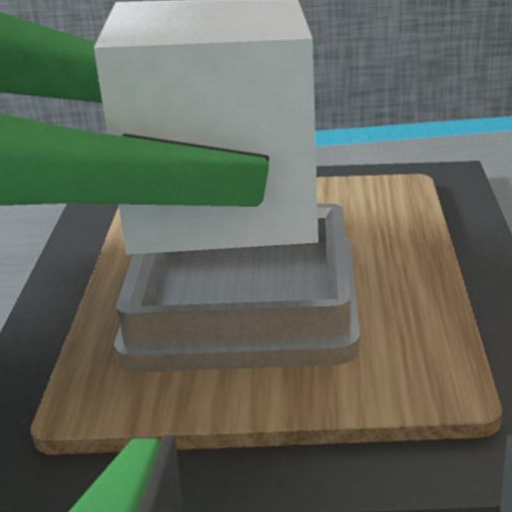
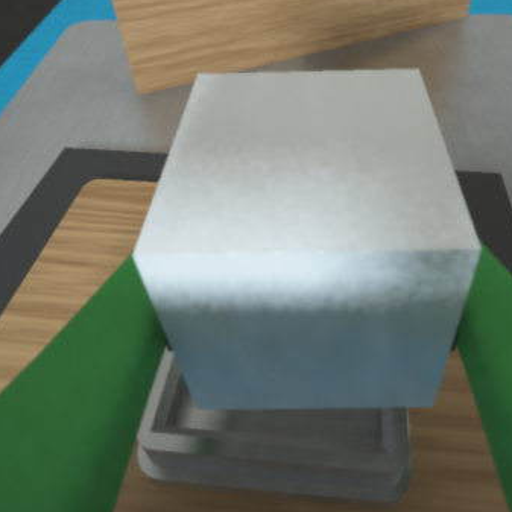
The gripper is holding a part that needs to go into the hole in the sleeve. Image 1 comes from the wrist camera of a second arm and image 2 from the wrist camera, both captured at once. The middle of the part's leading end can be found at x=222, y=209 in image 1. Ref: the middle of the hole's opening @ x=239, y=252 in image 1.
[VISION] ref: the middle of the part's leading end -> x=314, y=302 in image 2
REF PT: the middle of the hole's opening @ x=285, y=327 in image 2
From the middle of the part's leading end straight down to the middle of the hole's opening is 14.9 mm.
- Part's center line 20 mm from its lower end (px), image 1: x=215, y=125
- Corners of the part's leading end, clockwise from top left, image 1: x=140, y=181, x=302, y=172, x=318, y=242, x=126, y=254
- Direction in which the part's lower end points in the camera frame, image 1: [0.01, 0.86, 0.52]
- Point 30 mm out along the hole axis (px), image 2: x=280, y=244
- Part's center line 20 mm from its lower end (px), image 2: x=311, y=239
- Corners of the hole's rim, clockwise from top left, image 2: x=215, y=244, x=377, y=256, x=383, y=442, x=163, y=421
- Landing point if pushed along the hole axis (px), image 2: x=313, y=339
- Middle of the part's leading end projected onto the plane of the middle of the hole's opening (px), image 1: x=228, y=265

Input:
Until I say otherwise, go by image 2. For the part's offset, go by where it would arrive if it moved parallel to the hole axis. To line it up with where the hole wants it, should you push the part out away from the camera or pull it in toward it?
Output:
Push out

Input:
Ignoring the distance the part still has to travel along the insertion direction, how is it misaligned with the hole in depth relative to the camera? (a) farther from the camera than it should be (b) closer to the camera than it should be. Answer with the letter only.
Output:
b

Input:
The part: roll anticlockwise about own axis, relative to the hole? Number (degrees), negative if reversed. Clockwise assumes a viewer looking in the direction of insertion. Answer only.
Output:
5

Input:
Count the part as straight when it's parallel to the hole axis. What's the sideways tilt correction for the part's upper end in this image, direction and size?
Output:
Right, 2°

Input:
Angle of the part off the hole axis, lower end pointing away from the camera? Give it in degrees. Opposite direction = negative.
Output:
-1

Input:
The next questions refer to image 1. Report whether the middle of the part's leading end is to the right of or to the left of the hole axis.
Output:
Left
